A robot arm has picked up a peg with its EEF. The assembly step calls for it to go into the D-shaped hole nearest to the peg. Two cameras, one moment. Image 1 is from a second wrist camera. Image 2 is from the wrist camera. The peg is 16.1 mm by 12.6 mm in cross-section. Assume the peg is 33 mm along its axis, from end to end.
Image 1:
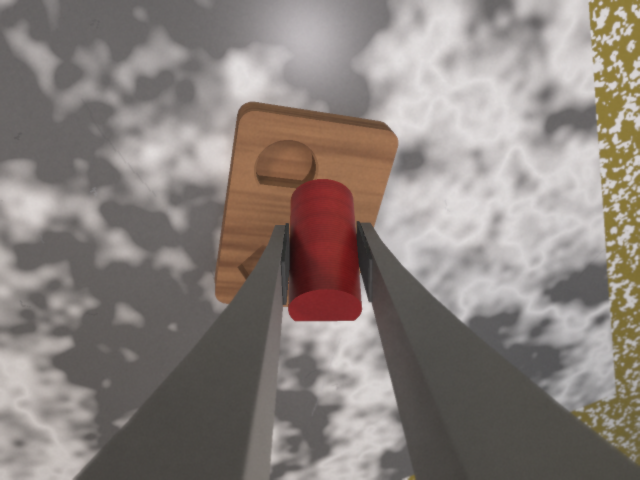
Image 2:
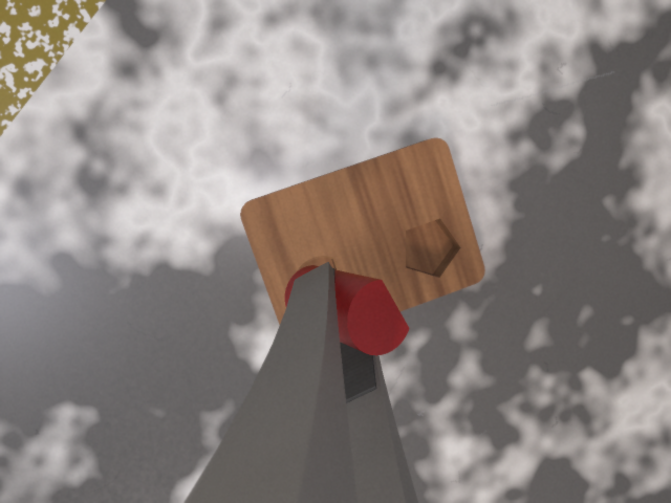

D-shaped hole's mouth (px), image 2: [323, 287]
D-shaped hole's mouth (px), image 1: [286, 170]
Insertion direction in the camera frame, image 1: [-0.18, -0.52, 0.83]
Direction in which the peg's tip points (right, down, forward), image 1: [-0.02, -0.77, 0.64]

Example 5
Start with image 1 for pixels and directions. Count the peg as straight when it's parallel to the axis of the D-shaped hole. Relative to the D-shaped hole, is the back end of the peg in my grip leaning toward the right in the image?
No

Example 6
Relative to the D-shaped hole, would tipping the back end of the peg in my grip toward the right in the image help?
Yes

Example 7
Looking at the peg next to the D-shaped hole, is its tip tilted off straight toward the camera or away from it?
Its tip is tilted off toward the camera.

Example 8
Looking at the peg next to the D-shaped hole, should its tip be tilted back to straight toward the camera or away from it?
Its tip should be tilted back away from the camera.
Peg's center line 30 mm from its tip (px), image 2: [374, 315]
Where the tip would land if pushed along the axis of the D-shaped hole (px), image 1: [304, 158]
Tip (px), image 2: [313, 295]
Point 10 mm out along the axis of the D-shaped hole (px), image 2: [327, 292]
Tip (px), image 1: [322, 201]
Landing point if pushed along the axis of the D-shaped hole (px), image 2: [304, 278]
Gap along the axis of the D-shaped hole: 28.3 mm

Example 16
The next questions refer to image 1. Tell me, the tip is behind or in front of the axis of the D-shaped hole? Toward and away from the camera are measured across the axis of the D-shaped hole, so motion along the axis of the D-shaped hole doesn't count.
In front

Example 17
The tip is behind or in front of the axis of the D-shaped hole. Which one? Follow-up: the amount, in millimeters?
In front, 1.9 mm
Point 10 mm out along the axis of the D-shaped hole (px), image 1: [291, 185]

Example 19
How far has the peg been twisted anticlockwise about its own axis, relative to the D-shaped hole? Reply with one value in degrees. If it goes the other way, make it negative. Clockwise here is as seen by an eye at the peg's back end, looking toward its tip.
14

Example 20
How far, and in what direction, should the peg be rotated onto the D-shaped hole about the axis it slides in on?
14 degrees clockwise
